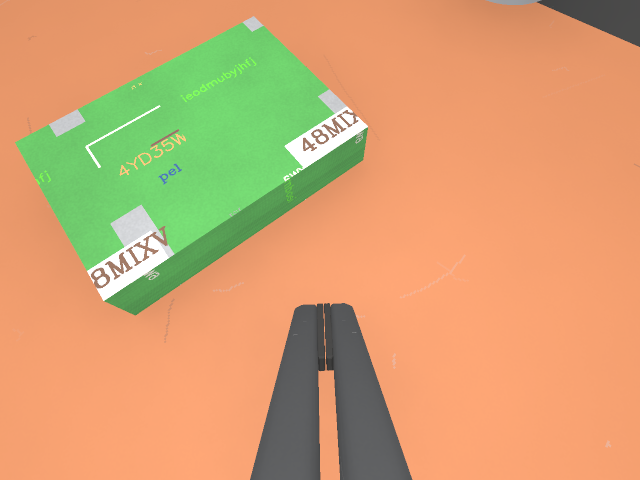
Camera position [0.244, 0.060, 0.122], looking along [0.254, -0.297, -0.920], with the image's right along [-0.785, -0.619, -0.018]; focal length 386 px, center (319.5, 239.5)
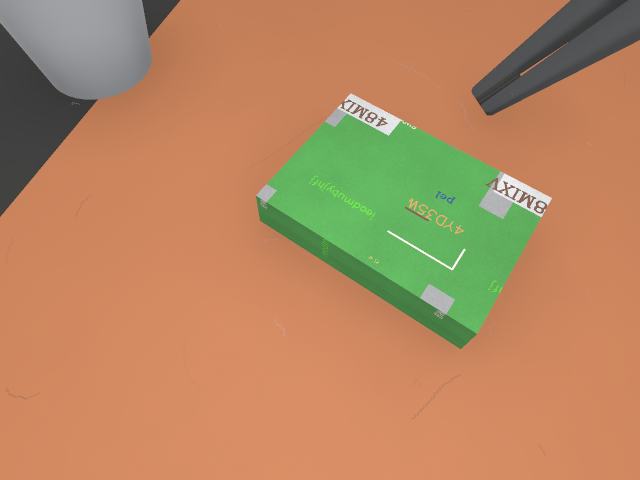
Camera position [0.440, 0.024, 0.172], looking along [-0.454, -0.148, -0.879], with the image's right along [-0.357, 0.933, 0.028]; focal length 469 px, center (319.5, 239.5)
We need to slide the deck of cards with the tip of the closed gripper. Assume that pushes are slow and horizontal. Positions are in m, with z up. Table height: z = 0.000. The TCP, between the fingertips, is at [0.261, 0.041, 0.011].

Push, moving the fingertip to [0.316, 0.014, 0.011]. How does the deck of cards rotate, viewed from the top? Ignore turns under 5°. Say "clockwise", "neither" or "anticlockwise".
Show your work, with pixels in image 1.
The push goes from [323, 309] to [245, 152].
In image 1, it goes mostly up.
The center of mass is at [200, 151].
The push's line passes right of the center of mass.
Pushing up, right of the center of mass, turns it counterclockwise.
Answer: anticlockwise

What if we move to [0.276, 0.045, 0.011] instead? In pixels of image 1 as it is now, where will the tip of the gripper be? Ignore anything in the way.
[274, 290]

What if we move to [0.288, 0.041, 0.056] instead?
[214, 177]

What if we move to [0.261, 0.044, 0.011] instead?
[316, 318]
